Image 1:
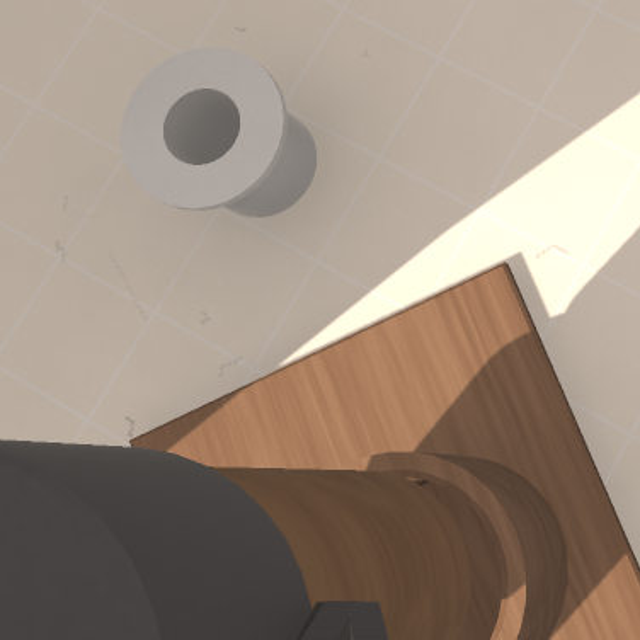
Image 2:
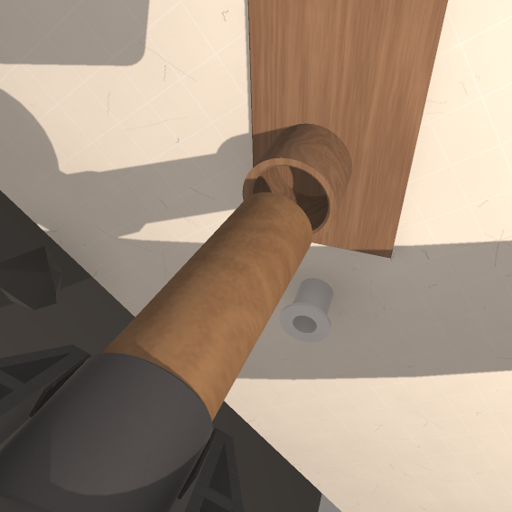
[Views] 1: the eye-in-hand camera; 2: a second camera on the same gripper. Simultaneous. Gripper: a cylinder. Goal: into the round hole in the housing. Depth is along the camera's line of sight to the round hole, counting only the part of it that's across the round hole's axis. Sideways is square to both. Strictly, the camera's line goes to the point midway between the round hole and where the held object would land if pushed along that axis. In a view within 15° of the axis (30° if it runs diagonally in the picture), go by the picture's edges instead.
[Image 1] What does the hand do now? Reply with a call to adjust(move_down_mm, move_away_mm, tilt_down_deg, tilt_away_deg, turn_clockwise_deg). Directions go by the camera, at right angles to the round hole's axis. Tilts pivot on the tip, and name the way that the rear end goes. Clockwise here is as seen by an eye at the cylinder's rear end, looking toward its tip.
adjust(1.8, 0.4, -1, 4, 0)
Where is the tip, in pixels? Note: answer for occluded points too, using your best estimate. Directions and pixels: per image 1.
[362, 584]
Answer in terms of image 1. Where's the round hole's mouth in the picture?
[393, 589]
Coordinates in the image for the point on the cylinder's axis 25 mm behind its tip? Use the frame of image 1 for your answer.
[309, 601]
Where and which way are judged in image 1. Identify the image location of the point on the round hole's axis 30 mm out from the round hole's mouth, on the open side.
[319, 609]
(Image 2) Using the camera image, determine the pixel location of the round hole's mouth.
[289, 203]
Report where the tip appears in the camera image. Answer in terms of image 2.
[276, 225]
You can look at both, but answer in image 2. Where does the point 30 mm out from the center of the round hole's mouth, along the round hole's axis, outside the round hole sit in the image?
[264, 247]
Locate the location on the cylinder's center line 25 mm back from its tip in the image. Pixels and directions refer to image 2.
[248, 263]
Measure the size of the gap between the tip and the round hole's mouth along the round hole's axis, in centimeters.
1.4
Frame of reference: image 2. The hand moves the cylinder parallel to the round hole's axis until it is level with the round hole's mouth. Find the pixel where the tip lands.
[287, 206]
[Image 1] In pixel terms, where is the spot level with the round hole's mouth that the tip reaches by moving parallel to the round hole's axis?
[393, 576]
